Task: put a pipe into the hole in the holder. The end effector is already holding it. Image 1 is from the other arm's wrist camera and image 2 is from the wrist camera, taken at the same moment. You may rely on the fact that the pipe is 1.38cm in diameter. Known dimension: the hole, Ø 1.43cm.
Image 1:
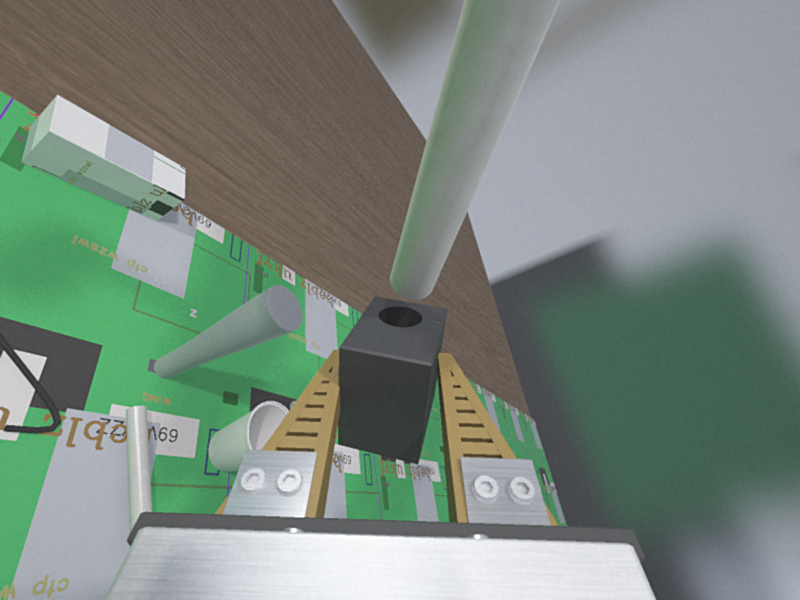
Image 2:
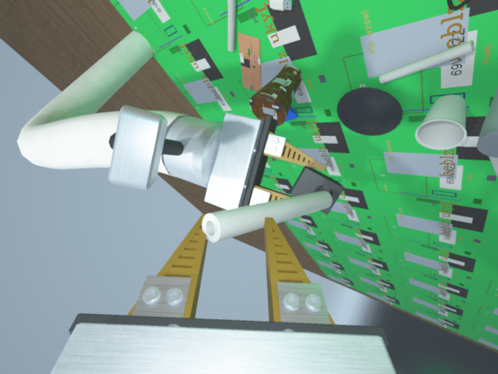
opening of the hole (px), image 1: (400, 316)
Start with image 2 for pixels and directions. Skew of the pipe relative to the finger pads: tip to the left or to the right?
right
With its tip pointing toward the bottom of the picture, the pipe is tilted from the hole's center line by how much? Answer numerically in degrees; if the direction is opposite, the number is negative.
+1
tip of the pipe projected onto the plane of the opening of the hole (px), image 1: (408, 316)
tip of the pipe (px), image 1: (412, 281)
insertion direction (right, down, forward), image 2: [0.24, -0.15, 0.96]
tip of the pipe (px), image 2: (323, 199)
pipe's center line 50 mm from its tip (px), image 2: (285, 209)
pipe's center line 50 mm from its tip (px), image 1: (461, 139)
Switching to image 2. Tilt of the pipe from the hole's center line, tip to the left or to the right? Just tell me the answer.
right
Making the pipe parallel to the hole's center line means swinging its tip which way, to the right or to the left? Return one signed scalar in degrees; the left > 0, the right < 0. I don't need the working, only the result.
+31
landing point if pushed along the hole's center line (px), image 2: (322, 196)
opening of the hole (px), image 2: (323, 193)
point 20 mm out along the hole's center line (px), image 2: (325, 198)
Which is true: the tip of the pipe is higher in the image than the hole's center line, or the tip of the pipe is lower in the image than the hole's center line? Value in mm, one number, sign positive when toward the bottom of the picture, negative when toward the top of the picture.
+3
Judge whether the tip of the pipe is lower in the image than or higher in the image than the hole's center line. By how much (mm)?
lower, 3 mm
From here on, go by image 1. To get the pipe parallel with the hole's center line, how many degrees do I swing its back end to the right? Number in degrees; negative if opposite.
-8
